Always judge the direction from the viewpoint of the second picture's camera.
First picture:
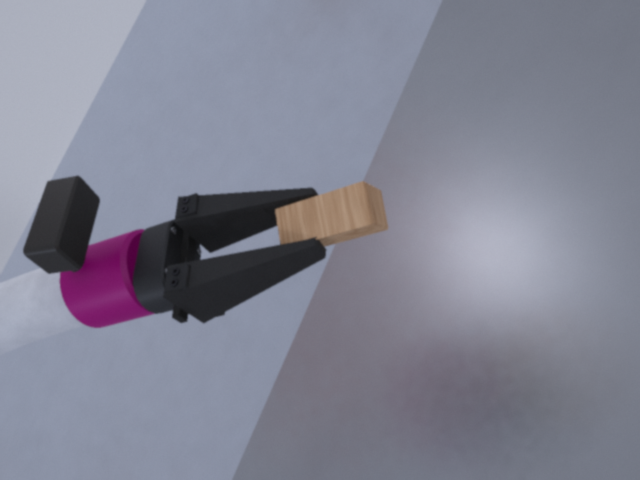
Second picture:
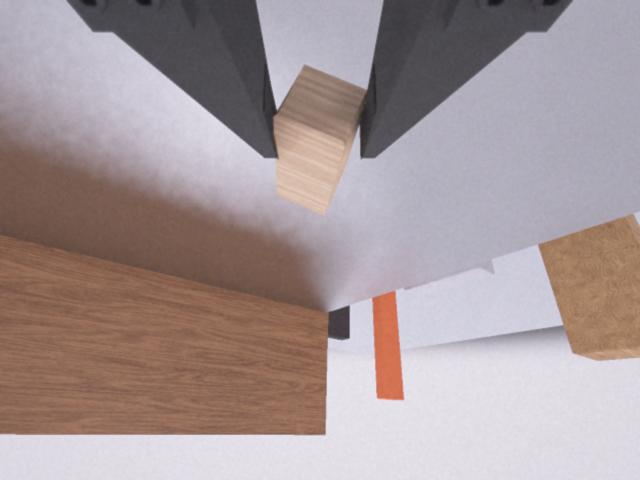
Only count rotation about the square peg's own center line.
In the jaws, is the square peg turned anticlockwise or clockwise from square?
clockwise

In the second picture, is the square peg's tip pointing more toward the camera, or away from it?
away

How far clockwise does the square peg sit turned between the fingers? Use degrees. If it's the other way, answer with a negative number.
23
